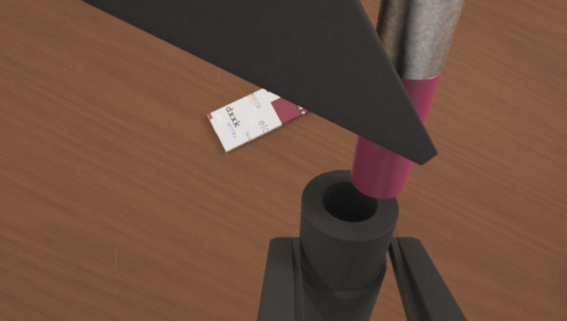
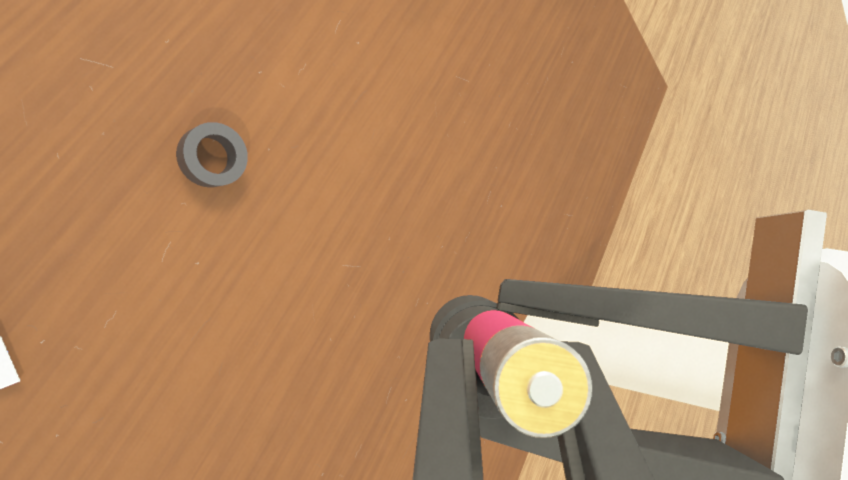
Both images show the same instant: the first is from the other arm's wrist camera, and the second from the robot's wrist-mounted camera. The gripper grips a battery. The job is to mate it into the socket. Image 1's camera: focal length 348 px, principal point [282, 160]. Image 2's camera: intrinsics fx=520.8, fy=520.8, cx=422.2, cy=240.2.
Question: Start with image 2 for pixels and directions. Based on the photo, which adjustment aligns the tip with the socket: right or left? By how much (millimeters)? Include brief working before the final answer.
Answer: Tip at [493, 340], socket at [493, 365]
Gap along the axis ≈ 5.9 mm
Pushed straight in, it lands at [490, 337]
Its miss has a component of 2.8 px left
Scale that way ≈ 3.98 px/mm
Offset = 2.8 / 3.98 = 0.7 mm
So: right, 0.7 mm

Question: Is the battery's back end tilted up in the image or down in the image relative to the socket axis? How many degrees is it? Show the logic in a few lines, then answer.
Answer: Tip at [493, 340]
50 mm back along its center line: [543, 388]
If it were straight, that would be at [543, 388]
The difference has a component of 0.0 px up in the image
At about 7.04 px/mm, that's 0.0 / 7.04 = 0.0 mm
Its back end leans asin(0.0 / 50) = 0° that way
So: 0°

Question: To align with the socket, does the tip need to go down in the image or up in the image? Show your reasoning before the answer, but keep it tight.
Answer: Tip at [493, 340], socket at [493, 365]
Gap along the axis ≈ 5.9 mm
Pushed straight in, it lands at [490, 337]
Its miss has a component of 28.8 px up in the image
Scale that way ≈ 4.03 px/mm
Offset = 28.8 / 4.03 = 7.1 mm
So: down
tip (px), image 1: [377, 180]
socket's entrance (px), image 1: [349, 200]
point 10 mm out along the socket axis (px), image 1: [354, 173]
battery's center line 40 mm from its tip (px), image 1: [413, 29]
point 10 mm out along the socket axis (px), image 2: [499, 374]
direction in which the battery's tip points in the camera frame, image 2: [-0.01, 0.05, 1.00]
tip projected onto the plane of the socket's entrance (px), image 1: [373, 195]
